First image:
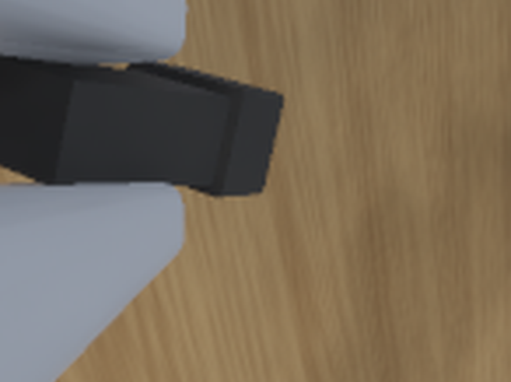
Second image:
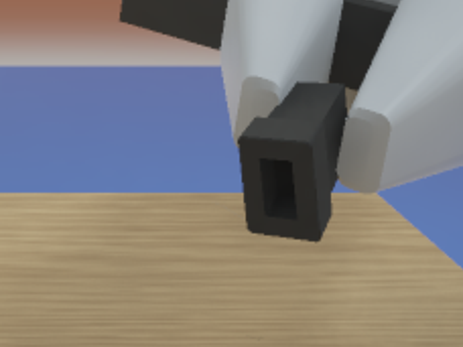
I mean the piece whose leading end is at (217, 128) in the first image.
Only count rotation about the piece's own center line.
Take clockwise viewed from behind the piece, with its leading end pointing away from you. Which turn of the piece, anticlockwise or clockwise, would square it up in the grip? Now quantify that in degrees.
15° anticlockwise
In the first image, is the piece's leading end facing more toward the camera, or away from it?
away
